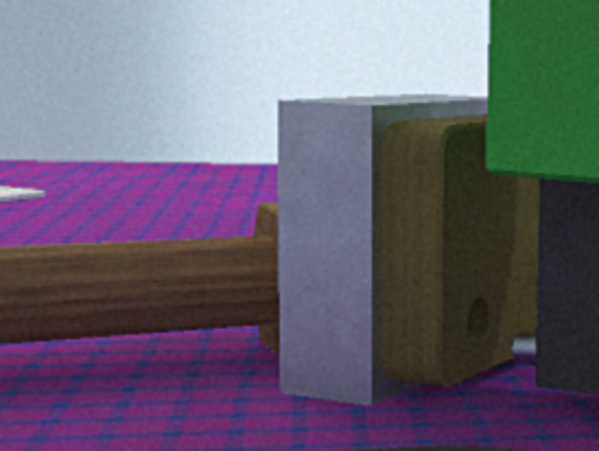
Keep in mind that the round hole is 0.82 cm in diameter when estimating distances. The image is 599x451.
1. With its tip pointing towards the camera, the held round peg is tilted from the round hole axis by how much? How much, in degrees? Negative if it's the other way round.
-1
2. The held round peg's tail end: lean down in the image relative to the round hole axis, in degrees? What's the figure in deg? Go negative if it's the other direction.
0
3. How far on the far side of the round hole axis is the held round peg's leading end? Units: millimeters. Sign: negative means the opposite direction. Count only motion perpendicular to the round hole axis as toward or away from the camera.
1
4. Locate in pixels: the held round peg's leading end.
x=518, y=346
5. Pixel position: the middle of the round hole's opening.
x=478, y=318
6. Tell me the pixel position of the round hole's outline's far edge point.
x=488, y=320
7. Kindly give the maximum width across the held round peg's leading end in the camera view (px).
28
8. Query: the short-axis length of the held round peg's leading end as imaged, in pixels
13
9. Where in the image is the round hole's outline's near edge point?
x=467, y=317
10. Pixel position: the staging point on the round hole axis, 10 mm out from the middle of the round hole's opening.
x=527, y=324
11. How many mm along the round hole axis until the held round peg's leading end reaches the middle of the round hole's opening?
8 mm
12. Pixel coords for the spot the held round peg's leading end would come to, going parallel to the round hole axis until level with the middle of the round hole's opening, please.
x=477, y=341
